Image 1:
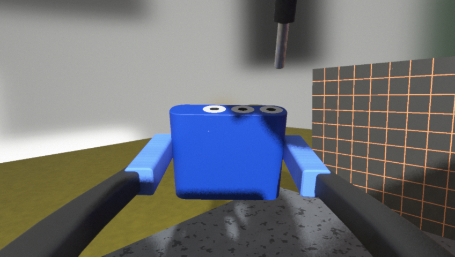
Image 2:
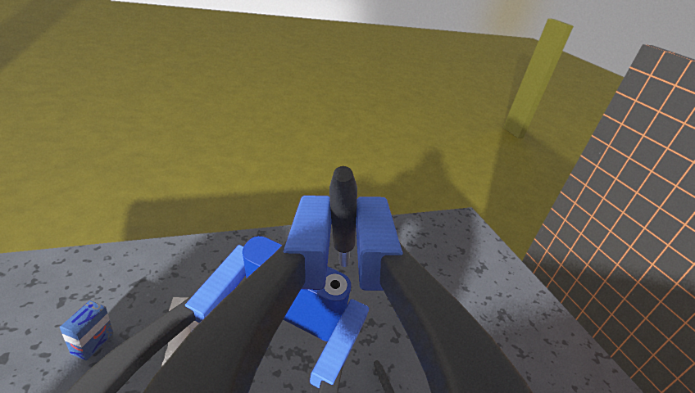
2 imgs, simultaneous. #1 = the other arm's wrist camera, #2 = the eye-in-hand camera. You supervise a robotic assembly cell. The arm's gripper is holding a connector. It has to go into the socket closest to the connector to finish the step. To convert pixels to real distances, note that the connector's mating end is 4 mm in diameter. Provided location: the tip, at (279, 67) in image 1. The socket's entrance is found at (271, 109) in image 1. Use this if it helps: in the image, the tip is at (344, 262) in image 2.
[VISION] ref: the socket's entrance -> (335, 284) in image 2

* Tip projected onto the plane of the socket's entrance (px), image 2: (340, 285)
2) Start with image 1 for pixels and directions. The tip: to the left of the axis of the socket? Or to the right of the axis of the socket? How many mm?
1.9 mm right
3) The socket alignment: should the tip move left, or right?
Left
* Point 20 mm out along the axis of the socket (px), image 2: (339, 258)
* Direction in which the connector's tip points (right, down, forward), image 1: [0.01, 0.83, 0.55]
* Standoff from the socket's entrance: 17.6 mm
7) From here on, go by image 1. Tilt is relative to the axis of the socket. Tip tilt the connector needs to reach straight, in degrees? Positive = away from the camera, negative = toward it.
-11°
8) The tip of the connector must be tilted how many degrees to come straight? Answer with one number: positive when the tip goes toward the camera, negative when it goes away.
+11°
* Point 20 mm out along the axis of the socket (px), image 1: (274, 62)
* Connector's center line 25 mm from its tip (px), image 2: (344, 233)
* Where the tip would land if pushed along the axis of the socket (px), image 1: (275, 109)
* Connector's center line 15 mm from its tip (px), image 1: (282, 29)
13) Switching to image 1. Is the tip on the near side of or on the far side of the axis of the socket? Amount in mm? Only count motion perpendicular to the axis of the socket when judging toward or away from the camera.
1.0 mm to the far side
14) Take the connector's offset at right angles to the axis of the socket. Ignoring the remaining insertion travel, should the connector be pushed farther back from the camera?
No.
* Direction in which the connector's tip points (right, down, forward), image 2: [0.00, 0.52, 0.85]
